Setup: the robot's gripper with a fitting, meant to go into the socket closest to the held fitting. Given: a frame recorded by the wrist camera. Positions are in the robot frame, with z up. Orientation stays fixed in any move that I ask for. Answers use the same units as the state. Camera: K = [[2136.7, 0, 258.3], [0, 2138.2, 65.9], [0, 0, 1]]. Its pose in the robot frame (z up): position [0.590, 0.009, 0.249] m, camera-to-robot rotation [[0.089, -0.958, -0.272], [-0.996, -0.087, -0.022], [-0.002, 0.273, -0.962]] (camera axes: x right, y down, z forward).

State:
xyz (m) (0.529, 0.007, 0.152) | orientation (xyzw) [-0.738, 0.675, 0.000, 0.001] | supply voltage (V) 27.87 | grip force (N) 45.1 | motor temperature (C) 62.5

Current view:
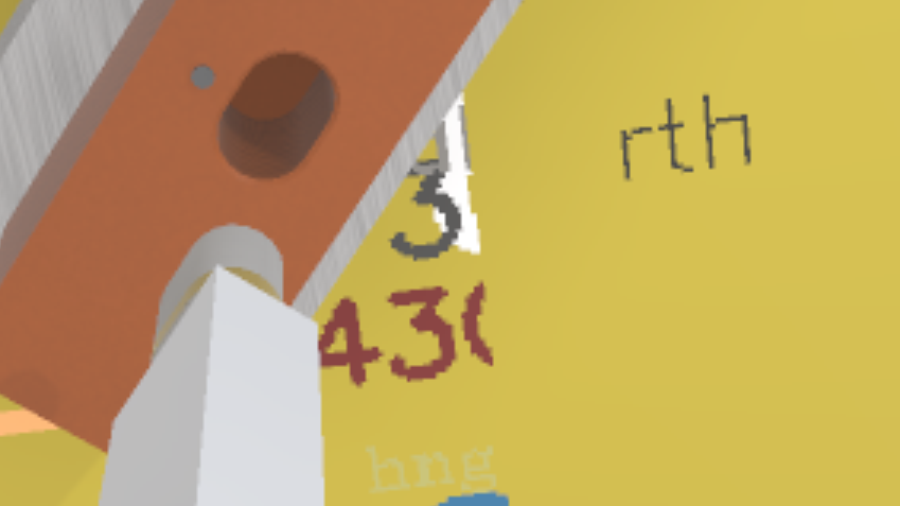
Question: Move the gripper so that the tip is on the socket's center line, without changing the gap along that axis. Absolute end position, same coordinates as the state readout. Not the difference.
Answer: (0.535, 0.003, 0.152)

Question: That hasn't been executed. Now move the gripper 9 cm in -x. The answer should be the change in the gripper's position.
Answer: (-0.090, 0.000, 0.000)

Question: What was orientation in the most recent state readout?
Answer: [-0.738, 0.675, 0.000, 0.001]
